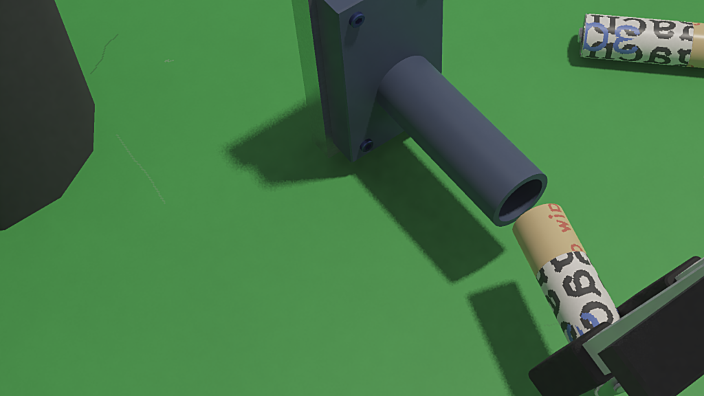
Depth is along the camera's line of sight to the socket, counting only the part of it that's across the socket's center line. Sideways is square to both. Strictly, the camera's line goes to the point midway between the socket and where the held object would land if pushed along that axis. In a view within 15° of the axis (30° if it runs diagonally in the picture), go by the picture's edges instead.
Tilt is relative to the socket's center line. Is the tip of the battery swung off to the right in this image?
Yes.

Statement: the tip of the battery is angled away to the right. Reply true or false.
true

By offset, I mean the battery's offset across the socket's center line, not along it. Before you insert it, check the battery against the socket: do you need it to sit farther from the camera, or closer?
Farther

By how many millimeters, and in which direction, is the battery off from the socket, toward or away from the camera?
1.9 mm toward the camera

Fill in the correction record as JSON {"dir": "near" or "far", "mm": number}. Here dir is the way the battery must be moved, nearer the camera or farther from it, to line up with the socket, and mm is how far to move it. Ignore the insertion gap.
{"dir": "far", "mm": 1.9}
